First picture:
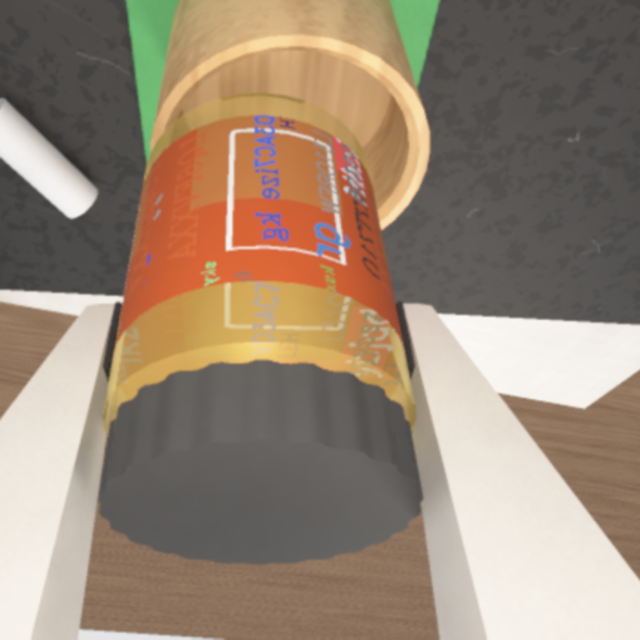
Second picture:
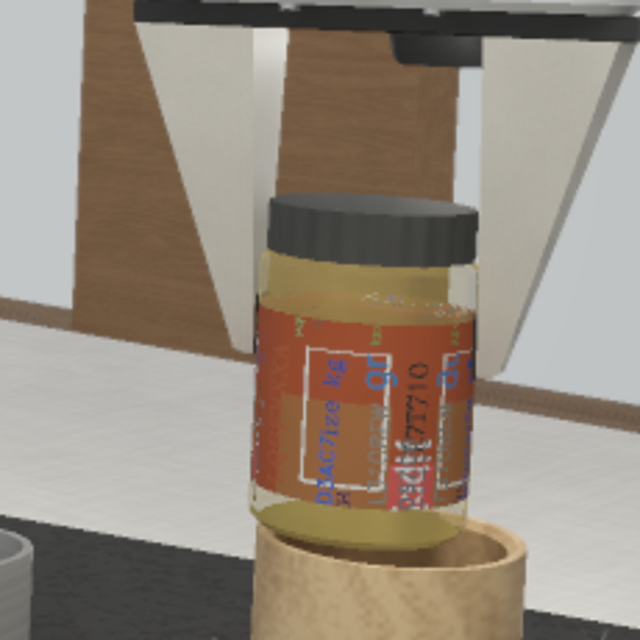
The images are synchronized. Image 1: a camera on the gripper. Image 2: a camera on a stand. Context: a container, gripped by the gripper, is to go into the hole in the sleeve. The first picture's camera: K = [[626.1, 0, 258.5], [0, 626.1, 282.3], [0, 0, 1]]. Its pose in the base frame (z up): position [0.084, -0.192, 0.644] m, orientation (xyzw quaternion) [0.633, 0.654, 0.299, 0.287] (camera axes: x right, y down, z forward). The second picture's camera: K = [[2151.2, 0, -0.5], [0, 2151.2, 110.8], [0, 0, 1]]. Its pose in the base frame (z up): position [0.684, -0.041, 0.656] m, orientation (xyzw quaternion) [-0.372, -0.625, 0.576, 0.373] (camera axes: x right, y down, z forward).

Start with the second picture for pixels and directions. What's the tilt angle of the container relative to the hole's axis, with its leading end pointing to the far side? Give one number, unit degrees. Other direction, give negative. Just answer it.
0
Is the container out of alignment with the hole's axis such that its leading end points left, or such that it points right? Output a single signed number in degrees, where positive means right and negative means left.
0
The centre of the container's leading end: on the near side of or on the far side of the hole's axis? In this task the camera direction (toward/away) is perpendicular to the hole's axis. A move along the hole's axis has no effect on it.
Near side
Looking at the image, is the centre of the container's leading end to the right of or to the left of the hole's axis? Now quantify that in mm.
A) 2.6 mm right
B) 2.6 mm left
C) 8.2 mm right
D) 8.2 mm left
D
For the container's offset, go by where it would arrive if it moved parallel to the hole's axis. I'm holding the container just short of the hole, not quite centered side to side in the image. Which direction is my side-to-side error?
Leftward.
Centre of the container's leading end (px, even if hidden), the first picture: (257, 185)
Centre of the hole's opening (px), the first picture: (289, 166)
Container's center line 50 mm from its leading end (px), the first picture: (259, 362)
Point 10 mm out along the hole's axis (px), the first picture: (290, 194)
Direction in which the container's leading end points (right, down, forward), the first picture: [-0.01, -0.75, 0.66]
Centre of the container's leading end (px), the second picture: (356, 523)
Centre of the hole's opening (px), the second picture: (390, 534)
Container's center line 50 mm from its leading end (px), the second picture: (367, 319)
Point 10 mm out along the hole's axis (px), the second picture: (392, 494)
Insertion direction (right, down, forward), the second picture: [-0.04, 1.00, 0.06]
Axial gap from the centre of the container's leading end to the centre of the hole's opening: 2.5 mm
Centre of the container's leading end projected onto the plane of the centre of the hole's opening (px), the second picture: (356, 533)
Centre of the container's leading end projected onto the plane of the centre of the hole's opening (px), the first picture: (257, 179)
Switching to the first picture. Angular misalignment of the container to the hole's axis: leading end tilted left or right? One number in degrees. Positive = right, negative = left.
0
